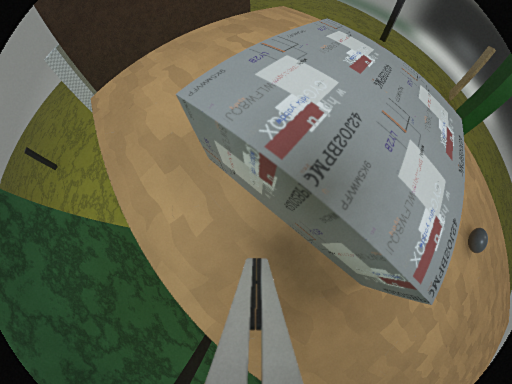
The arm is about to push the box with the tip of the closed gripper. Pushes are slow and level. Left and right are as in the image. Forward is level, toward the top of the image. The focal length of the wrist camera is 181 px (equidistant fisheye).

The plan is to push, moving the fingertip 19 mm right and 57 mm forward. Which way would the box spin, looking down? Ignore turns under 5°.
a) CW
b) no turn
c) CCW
a

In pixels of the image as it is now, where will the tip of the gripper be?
(289, 158)

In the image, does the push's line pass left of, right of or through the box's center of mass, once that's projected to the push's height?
Left of it
